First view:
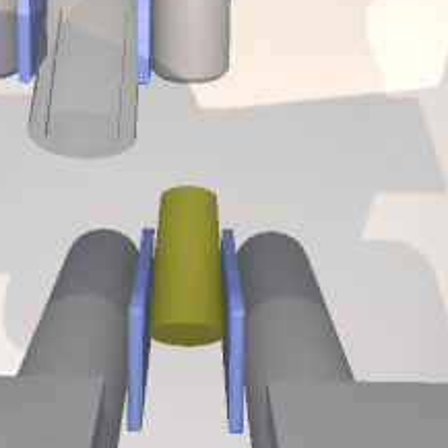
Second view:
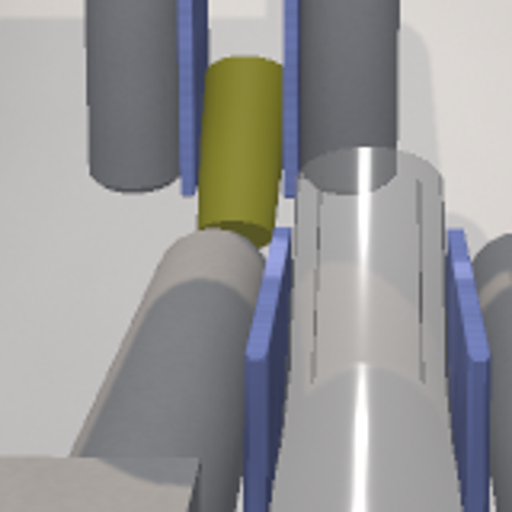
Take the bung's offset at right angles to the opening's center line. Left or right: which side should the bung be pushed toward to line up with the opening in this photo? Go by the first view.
left
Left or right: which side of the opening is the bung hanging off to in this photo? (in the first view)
right
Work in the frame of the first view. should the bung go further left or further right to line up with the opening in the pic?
further left
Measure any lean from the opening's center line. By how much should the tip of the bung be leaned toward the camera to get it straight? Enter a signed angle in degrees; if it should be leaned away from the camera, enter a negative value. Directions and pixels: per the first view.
3°
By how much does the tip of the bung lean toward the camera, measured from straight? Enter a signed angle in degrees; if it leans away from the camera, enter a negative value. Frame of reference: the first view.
-3°
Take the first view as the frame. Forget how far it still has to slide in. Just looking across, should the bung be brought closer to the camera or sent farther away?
closer
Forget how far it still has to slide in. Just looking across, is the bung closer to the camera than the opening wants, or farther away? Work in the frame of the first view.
farther away
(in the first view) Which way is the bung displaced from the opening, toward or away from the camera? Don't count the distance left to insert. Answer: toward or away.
away
